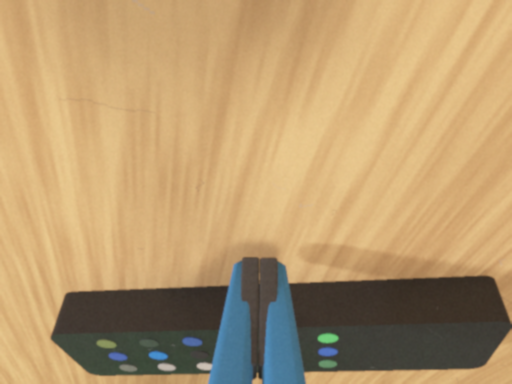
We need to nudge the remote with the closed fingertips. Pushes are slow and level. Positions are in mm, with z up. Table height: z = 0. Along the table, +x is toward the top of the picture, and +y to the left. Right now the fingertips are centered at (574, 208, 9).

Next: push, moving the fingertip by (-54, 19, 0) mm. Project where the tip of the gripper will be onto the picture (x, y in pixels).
(209, 338)

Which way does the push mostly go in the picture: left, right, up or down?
down

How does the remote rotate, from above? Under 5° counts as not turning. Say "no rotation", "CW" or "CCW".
CCW
